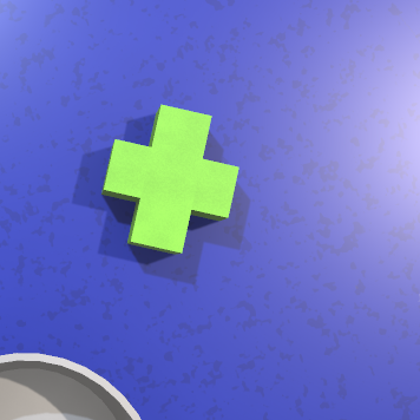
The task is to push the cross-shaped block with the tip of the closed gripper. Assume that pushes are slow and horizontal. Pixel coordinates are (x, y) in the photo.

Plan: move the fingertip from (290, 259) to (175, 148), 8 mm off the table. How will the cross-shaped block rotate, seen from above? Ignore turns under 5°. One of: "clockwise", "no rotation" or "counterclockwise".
counterclockwise
